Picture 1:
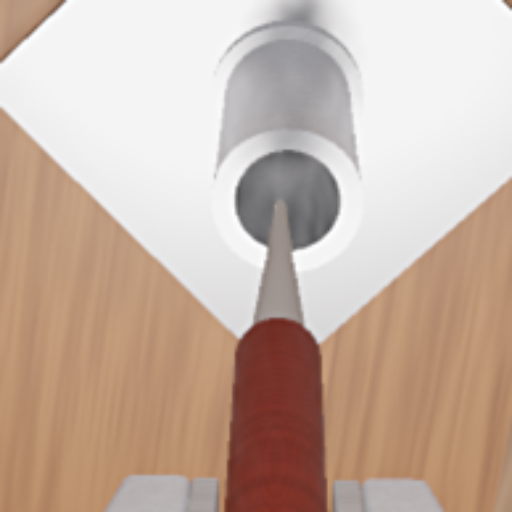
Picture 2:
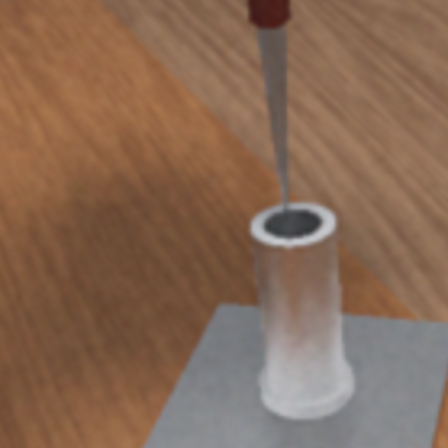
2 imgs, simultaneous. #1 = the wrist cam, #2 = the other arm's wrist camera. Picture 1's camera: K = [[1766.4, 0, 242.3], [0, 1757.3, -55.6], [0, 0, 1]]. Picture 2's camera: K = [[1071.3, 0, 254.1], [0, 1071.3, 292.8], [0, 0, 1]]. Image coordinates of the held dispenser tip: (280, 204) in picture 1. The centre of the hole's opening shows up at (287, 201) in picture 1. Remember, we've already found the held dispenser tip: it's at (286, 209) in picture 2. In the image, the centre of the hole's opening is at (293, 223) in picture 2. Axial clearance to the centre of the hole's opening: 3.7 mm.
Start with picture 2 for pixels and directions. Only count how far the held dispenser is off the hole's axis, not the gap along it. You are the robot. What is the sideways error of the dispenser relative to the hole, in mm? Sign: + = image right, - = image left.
-1.3 mm

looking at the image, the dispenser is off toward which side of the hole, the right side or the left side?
the left side

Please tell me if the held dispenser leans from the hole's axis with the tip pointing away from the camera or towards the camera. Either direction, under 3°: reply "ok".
ok

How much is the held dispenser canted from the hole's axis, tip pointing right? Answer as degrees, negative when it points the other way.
0
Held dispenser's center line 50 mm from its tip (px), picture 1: (277, 384)
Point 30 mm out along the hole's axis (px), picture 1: (287, 295)
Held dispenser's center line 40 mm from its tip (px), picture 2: (271, 38)
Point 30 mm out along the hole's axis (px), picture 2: (283, 100)
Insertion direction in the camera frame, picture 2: [0.09, 0.83, 0.55]
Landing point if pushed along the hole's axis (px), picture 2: (287, 223)
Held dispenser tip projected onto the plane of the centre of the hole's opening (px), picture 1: (280, 194)
